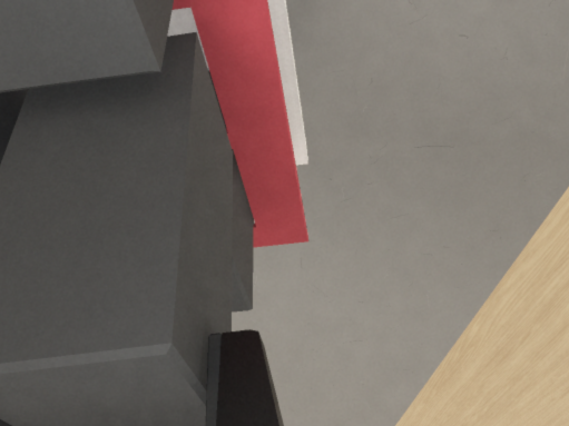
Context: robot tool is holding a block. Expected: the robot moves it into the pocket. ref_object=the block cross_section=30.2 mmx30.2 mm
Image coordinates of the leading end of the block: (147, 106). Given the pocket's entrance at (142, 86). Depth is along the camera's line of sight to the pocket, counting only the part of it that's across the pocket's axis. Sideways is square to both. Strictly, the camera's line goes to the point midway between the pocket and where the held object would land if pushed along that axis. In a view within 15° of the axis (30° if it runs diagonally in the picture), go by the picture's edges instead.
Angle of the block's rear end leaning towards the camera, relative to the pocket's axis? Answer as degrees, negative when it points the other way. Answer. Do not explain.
1

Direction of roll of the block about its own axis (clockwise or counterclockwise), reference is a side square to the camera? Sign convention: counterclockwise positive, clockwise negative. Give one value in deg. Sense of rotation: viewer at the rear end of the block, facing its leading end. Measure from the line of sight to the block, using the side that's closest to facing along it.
27

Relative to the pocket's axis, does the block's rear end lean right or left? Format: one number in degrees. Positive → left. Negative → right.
-1

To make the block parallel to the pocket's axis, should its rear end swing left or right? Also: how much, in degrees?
left, 1°

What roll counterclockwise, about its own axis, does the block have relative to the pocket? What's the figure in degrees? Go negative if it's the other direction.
0

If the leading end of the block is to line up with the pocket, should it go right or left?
left

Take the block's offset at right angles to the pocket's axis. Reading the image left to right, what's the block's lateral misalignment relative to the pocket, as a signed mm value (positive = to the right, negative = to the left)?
+1.9 mm

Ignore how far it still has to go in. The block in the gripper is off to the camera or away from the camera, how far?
To the camera, 1.4 mm.

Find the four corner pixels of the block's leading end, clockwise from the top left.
(48, 56), (193, 34), (228, 147), (110, 164)

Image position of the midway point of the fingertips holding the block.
(116, 351)

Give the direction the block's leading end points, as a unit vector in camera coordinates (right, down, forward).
[-0.07, -0.82, 0.57]

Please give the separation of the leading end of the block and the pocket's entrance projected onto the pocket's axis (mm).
7.8 mm

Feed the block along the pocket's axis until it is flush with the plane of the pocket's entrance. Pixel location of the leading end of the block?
(151, 84)

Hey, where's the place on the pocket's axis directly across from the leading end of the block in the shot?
(137, 108)
